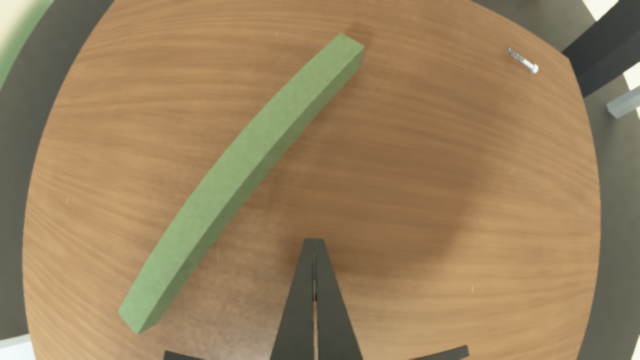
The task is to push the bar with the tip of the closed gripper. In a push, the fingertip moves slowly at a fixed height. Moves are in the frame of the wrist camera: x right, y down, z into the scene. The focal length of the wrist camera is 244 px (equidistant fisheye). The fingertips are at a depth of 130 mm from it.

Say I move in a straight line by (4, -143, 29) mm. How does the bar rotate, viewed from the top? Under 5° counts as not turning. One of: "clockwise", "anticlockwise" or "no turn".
anticlockwise

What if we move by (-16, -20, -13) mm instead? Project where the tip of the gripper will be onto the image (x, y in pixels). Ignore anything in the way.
(279, 209)

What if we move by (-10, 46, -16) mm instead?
(294, 329)
